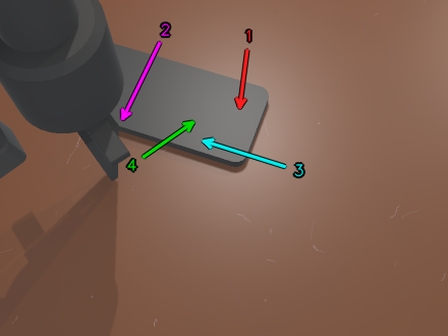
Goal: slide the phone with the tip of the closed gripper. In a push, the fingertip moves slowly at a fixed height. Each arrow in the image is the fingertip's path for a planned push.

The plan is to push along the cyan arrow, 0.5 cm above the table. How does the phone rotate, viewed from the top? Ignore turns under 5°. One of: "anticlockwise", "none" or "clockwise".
clockwise
